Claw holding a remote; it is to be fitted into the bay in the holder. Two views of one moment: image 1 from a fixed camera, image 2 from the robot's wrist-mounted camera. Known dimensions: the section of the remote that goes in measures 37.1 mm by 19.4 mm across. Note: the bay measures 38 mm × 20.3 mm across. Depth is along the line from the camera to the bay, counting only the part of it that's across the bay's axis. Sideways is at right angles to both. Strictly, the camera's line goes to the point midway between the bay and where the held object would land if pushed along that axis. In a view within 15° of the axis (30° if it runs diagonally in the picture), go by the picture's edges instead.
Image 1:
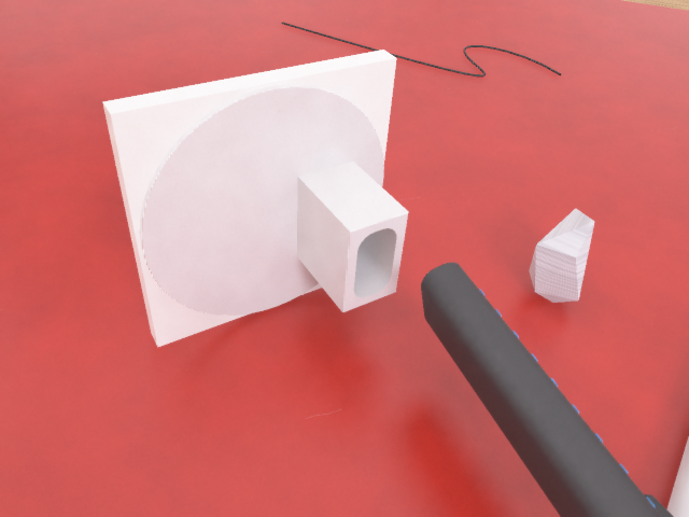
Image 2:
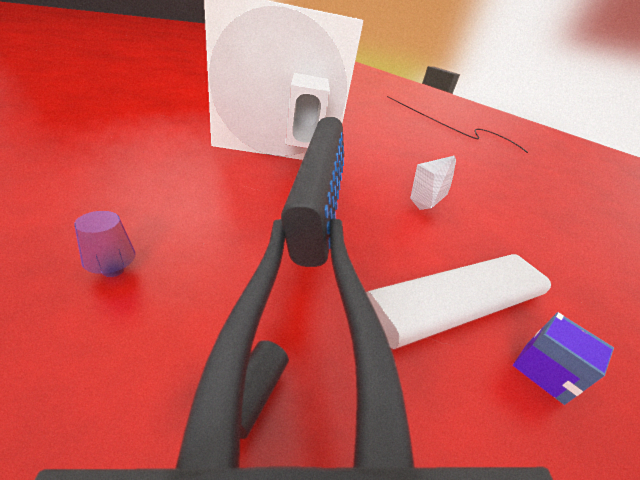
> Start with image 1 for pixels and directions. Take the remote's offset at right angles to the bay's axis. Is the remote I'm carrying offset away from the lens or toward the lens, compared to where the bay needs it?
It's offset away from the lens.
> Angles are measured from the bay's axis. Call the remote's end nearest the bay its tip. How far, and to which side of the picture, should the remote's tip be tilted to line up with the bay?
7° to the left
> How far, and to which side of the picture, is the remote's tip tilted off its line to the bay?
7° to the right
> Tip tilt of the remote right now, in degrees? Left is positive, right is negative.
-7°
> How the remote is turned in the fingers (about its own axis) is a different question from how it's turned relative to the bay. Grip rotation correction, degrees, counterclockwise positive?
-5°
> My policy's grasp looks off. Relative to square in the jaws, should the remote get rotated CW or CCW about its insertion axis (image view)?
CW
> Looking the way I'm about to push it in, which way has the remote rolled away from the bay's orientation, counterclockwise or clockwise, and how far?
Counterclockwise, 15°.
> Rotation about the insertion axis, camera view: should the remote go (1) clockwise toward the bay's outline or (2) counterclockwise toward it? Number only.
1
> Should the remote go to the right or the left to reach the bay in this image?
The left
